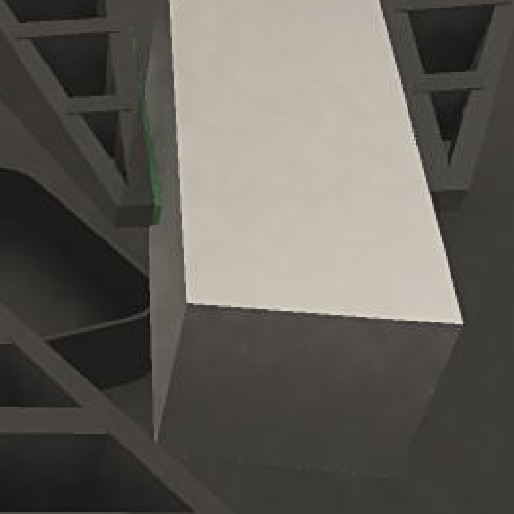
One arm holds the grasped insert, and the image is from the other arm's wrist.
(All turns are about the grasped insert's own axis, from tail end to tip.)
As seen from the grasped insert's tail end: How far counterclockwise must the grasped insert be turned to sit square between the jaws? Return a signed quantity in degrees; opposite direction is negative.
-3
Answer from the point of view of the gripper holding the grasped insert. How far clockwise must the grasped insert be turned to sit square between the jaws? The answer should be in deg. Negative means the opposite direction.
+3
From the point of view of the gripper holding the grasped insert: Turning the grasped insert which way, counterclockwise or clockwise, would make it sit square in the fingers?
clockwise
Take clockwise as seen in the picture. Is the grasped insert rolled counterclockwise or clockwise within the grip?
clockwise
